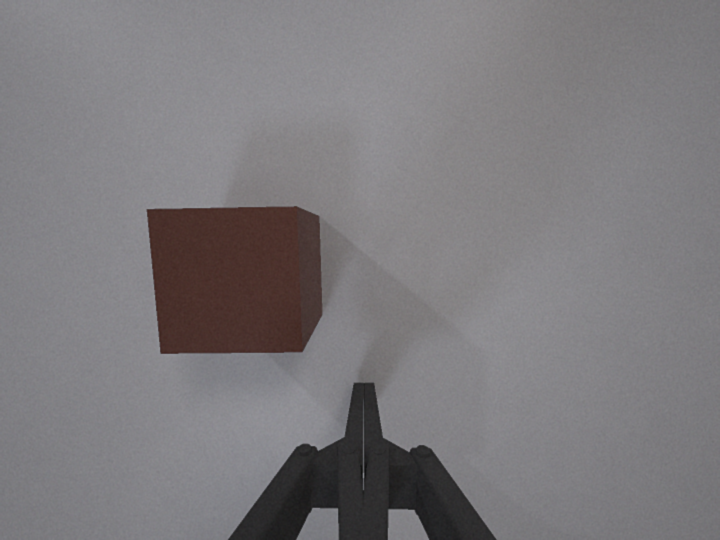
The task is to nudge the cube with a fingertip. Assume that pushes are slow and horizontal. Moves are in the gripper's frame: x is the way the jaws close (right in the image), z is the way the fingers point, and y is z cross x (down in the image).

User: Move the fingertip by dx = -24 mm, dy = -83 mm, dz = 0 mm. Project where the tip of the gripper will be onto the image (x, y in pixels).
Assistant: (315, 236)

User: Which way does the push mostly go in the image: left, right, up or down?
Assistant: up

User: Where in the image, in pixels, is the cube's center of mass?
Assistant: (253, 273)

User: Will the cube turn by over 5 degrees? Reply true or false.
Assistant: true
